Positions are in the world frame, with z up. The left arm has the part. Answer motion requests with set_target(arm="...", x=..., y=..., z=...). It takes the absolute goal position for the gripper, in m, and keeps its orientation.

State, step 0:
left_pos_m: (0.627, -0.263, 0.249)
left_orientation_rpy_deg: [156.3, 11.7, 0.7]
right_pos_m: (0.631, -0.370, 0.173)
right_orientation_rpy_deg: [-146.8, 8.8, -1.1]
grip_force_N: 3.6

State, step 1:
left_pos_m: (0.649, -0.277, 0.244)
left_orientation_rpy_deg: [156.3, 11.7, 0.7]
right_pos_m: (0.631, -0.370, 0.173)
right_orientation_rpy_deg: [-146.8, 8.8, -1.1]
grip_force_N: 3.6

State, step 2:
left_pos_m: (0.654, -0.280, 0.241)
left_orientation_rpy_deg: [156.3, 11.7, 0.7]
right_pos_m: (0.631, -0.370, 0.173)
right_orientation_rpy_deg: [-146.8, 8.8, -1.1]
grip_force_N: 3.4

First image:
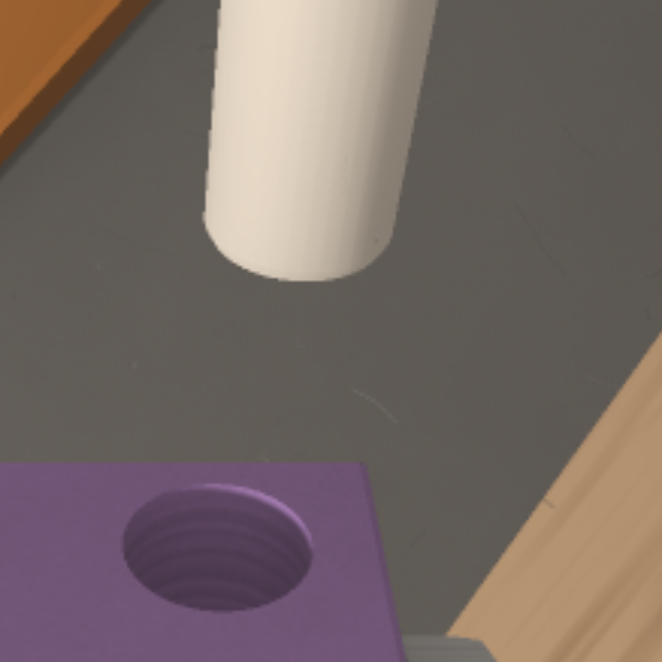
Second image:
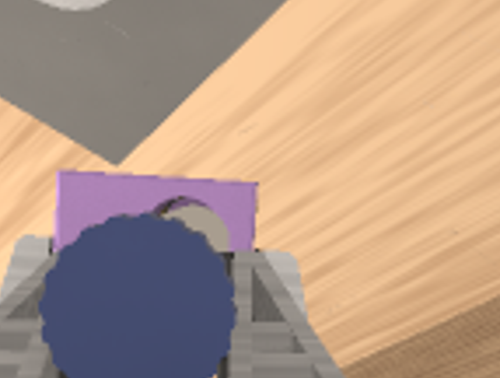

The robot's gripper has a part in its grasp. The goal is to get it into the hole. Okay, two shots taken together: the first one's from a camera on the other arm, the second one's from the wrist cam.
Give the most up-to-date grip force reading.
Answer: 3.4 N
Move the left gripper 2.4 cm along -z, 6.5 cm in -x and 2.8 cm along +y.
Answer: set_target(arm="left", x=0.589, y=-0.252, z=0.217)
